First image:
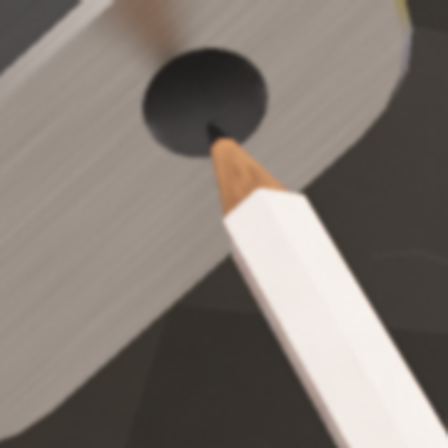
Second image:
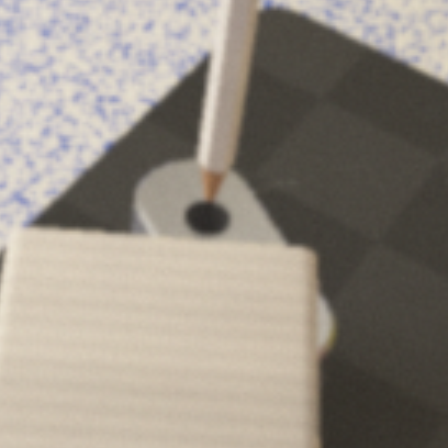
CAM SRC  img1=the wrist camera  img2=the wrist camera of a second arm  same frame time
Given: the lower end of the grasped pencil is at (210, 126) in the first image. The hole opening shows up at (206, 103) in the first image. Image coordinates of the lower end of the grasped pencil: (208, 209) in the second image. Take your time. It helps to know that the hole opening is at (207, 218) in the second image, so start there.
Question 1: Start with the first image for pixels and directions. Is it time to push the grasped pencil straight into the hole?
Yes. It's lined up and straight, so slide it straight in.
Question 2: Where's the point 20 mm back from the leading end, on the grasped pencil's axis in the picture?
(293, 269)
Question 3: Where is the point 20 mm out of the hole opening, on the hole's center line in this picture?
(287, 243)
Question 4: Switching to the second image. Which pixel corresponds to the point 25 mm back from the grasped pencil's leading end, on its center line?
(221, 122)
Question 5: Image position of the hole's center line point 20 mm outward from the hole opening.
(217, 150)
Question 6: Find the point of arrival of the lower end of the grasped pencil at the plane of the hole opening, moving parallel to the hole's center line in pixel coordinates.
(206, 220)
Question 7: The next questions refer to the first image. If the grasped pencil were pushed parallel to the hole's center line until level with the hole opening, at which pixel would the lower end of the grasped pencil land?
(198, 104)
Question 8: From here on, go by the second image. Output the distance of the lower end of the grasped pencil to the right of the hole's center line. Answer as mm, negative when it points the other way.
-0.1
